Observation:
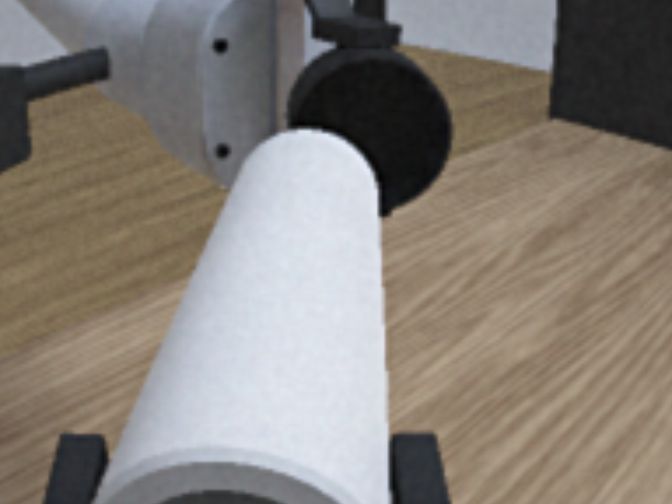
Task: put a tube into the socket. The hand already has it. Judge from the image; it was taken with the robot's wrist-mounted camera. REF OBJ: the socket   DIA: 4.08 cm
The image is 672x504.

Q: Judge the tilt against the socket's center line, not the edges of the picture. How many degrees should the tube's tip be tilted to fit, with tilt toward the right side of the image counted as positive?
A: -6°

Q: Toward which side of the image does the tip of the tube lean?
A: Right

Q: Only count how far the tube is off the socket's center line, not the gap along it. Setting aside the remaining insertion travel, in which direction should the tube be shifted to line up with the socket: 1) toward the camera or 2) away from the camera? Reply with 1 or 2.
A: 1

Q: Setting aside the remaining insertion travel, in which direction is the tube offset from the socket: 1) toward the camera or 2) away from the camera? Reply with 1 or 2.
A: 2

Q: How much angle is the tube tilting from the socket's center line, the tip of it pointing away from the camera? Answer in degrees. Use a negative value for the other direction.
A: +2

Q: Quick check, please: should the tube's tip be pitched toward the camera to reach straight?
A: Yes

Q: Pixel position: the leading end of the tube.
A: x=306, y=199

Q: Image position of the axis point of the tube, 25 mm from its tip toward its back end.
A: x=299, y=235

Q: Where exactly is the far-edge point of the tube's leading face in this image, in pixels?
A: x=325, y=262

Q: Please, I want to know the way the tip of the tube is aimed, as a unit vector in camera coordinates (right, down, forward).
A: [0.11, -0.49, 0.87]

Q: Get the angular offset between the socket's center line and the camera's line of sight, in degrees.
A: 17°

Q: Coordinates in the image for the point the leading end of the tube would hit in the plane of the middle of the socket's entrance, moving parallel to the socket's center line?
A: x=304, y=188

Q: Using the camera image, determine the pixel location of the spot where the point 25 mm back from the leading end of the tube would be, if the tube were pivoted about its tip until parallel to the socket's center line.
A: x=311, y=236
